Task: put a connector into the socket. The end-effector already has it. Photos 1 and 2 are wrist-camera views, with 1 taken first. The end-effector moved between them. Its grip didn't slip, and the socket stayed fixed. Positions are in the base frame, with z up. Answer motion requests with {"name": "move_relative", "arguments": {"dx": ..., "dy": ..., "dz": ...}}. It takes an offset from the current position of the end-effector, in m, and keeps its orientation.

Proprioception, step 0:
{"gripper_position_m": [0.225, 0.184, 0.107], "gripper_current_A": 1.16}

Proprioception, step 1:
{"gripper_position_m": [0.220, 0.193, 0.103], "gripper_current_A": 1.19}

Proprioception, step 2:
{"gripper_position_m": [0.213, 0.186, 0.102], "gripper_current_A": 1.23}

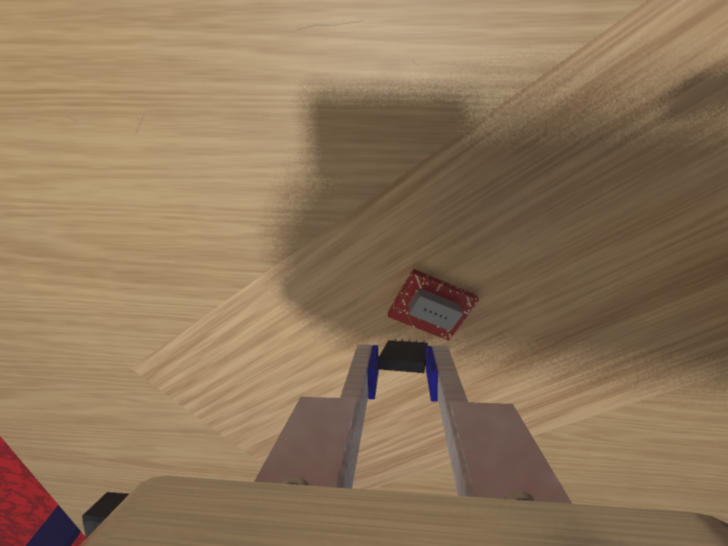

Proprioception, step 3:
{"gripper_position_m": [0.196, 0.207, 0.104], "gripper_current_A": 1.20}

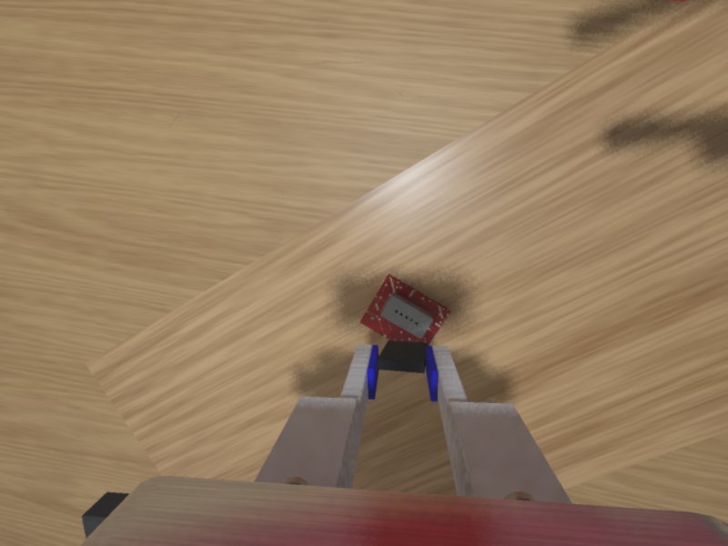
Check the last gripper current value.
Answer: 1.20 A
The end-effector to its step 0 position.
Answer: {"name": "move_relative", "arguments": {"dx": 0.029, "dy": -0.023, "dz": 0.003}}
